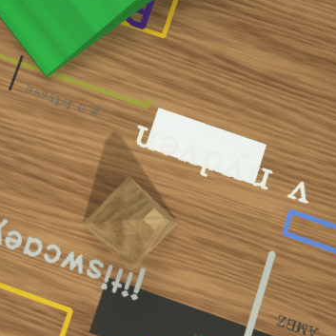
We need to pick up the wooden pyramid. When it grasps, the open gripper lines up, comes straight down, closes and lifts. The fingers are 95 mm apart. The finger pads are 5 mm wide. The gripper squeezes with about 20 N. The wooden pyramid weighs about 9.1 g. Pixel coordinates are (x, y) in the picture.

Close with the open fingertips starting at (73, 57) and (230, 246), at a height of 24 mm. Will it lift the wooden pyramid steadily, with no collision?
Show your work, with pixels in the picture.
Way in: clear.
Between the pads: nothing. They close 9 mm to the side of it.
Answer: No.
